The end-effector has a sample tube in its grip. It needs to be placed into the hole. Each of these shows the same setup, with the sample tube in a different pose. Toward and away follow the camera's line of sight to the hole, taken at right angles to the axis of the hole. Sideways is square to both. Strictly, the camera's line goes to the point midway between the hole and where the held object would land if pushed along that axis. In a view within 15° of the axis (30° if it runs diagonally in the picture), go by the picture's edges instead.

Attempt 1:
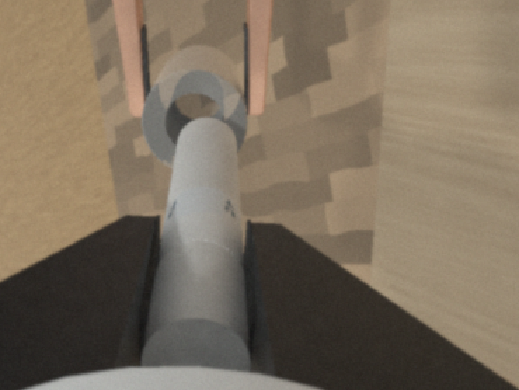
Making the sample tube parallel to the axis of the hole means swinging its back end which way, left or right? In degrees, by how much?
0.2° right
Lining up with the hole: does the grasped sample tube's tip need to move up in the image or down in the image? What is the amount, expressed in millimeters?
4.8 mm up
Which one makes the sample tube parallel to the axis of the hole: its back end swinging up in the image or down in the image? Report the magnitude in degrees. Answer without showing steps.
5.2° up
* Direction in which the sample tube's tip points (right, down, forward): [-0.02, -0.42, 0.91]

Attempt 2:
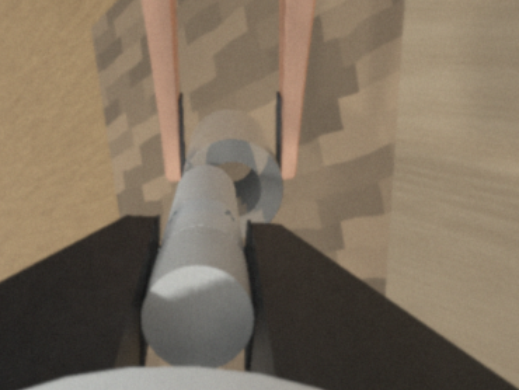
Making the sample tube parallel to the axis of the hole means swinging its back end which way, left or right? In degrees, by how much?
0.2° left
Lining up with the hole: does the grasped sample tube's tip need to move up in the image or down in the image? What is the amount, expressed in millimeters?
1.1 mm down
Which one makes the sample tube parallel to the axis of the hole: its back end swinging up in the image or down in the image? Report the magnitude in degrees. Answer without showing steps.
3.9° down
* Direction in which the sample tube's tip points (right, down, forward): [-0.03, -0.22, 0.97]

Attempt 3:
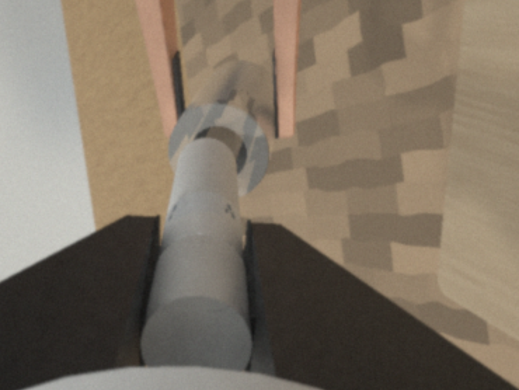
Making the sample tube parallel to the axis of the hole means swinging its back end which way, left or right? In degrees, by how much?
5.4° left
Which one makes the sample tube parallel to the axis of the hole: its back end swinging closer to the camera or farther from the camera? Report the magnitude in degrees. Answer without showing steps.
6.8° farther
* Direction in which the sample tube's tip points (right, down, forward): [-0.02, -0.33, 0.94]

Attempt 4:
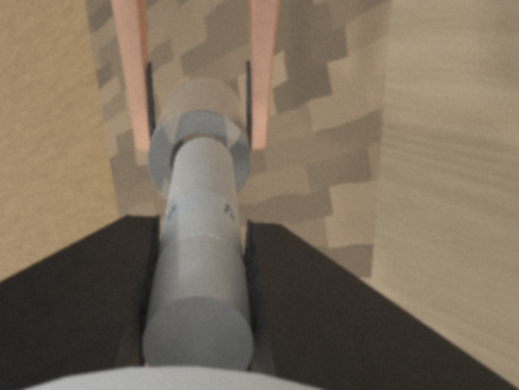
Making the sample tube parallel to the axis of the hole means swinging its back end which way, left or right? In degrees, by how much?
0.6° left
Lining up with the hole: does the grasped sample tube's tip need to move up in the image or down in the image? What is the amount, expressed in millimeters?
1.1 mm down
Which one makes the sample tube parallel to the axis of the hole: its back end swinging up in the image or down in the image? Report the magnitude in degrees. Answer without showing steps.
0.1° up
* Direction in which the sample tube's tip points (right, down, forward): [-0.03, -0.34, 0.94]

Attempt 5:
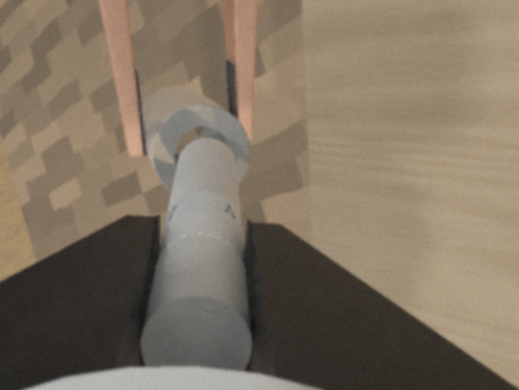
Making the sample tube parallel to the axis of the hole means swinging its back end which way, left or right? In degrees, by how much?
10.1° right
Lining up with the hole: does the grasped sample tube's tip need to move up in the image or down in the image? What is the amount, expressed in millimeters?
0.2 mm down
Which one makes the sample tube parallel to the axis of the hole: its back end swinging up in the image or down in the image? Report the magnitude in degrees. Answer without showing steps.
3.7° up
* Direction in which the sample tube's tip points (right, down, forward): [-0.02, -0.33, 0.94]

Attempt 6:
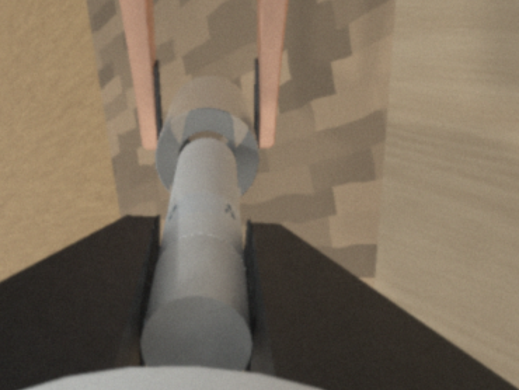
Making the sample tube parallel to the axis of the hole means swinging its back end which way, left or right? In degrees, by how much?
0.0°
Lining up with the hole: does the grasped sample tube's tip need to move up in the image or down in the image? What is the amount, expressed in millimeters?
0.0 mm
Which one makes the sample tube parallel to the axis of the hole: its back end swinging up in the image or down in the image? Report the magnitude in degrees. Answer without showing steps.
0.0°
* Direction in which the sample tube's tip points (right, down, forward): [-0.02, -0.33, 0.94]

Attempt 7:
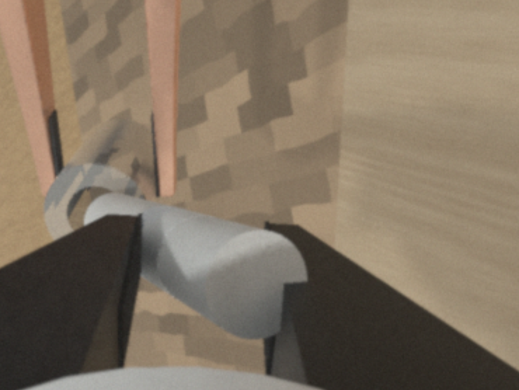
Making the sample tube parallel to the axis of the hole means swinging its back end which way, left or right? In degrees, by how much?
12.3° left
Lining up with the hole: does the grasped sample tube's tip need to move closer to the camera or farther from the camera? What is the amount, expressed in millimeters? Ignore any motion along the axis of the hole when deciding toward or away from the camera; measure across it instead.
3.0 mm farther
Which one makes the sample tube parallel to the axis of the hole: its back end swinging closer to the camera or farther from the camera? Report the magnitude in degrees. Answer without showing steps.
21.1° farther
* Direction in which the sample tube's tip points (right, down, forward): [-0.37, -0.09, 0.93]

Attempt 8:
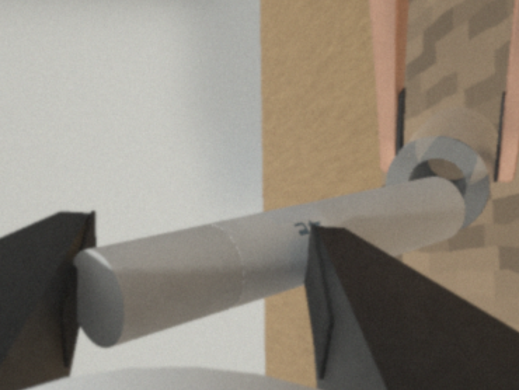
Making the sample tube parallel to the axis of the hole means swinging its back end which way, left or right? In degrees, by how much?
25.5° right
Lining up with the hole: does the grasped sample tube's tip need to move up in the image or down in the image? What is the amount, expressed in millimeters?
2.0 mm down
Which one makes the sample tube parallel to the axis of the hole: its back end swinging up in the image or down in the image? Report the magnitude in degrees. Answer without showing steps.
2.6° down
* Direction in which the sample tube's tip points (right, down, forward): [0.73, -0.16, 0.67]
